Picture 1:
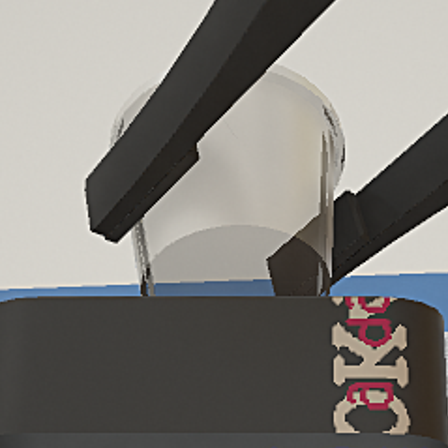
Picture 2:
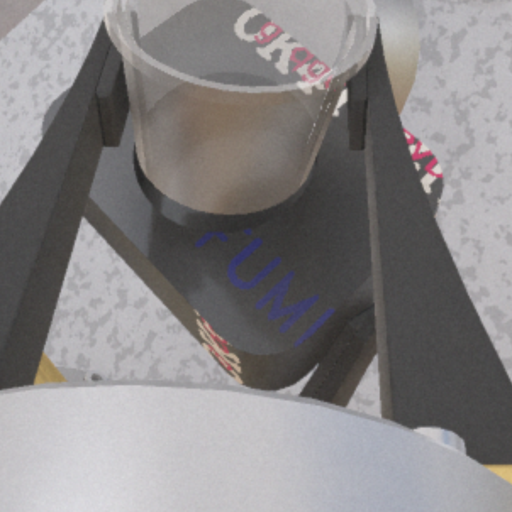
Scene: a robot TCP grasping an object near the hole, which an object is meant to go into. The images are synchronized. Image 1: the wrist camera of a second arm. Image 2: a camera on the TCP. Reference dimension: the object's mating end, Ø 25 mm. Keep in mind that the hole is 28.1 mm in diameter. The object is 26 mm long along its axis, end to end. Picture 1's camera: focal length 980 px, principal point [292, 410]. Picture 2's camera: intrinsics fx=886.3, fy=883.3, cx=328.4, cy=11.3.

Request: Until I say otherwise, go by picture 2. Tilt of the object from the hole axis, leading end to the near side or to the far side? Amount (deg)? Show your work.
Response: If it were straight, the object would be seen about 31° from end-on
It's seen about 44° from end-on
Its rear end leans 44 - 31 = 13° to the far side, so its leading end points to the near side
Answer: Near side, 13 deg
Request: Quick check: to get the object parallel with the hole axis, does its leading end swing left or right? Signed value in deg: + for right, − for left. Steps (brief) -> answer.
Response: Leading end at [226, 145]
20 mm back along its center line: [239, 36]
If it were straight, that would be at [216, 63]
The difference has a component of 27.0 px right
At about 7.93 px/mm, that's 27.0 / 7.93 = 3.4 mm
Its rear end leans asin(3.4 / 20) = 10° that way, so its leading end points left
Answer: 10
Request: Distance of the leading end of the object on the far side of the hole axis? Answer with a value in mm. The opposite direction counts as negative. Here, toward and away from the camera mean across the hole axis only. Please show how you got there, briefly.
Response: Picture 2: leading end at [226, 145], hole at [226, 147]
Picture 1: leading end at [236, 291], hole at [207, 356]
Let g be the gap along the axis, d the offset away from picture 2's camera, and s the offset to the right in picture 2
s ≈ 0.0 mm
In picture 2 it looks 0.2 mm out along the axis: 0.51 g + 0.86 d = 0.2
In picture 1 it looks 8.7 mm out along the axis: 0.94 g - 0.22 d - 0.26 s = 8.7
Solving: g = 8.2 mm, d = -4.6 mm
Answer: -4.6
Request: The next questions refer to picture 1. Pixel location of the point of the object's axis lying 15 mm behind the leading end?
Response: [231, 208]
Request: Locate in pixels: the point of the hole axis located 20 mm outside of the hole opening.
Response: [211, 220]
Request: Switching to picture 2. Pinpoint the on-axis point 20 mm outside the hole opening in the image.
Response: [216, 71]
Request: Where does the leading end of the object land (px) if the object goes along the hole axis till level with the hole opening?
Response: [229, 173]
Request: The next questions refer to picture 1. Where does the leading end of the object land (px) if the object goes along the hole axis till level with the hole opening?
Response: [235, 349]
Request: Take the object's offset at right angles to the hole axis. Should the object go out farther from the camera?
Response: Yes
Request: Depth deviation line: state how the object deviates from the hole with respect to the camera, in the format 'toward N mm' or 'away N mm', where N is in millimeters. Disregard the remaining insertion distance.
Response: toward 2.9 mm
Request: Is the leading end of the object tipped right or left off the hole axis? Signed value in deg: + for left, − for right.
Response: -3
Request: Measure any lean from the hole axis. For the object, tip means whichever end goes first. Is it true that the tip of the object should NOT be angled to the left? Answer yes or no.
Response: no
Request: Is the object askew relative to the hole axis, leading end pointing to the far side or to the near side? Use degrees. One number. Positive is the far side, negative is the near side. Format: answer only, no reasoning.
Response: -16
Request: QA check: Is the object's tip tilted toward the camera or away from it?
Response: The tip is tilted 16° toward the camera.
